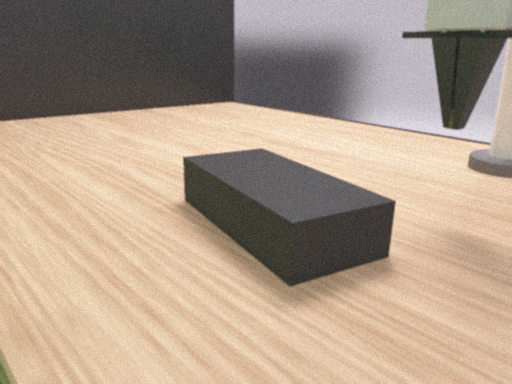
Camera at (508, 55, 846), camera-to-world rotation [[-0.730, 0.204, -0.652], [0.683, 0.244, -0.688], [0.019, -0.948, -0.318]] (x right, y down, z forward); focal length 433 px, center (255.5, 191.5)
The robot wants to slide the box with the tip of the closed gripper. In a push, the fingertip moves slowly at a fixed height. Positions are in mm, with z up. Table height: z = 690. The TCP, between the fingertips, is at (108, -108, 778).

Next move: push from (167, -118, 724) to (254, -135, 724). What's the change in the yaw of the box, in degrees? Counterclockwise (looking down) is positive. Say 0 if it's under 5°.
-22
